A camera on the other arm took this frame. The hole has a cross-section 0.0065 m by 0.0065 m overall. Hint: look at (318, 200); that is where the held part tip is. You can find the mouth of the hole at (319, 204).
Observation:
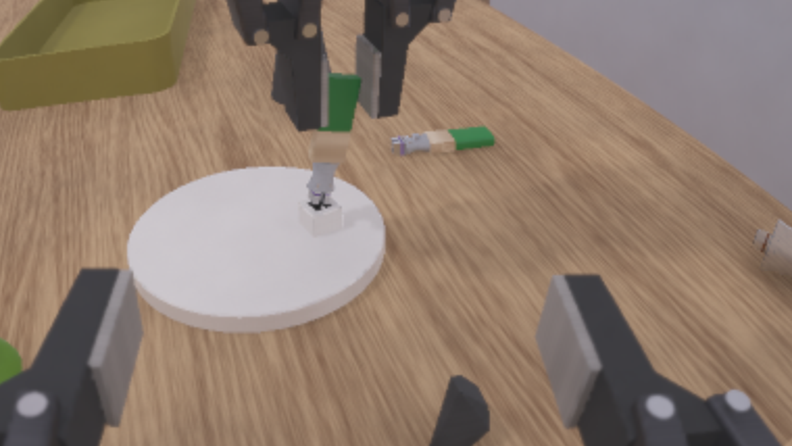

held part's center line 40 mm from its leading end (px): (338, 98)
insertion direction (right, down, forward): [0.05, 0.82, 0.57]
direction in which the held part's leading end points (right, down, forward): [-0.17, 0.86, 0.48]
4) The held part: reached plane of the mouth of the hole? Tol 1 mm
yes
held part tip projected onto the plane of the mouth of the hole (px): (318, 202)
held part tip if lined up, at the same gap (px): (319, 202)
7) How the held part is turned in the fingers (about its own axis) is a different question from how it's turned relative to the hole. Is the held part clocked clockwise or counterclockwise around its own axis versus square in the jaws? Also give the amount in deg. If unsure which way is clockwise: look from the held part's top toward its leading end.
Unclear from this view: probably between 42° clockwise and 11° counterclockwise. I'd look again from closer, or from another side.
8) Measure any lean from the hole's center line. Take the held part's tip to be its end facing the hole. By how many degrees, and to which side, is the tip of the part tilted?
13° to the left
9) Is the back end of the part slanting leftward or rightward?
It slants rightward.
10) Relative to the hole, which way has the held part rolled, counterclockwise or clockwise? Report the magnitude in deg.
Can't tell exactly from this view: somewhere between 49° clockwise and 4° counterclockwise. A closer look or another angle would help.
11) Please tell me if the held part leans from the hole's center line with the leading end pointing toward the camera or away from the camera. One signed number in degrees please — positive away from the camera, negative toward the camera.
-6
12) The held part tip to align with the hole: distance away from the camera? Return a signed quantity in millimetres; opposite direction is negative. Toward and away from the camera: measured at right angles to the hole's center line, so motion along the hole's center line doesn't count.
-1
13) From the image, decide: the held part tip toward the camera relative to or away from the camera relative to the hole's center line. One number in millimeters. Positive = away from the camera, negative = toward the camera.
1
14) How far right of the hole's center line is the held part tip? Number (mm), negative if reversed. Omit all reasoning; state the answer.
-1
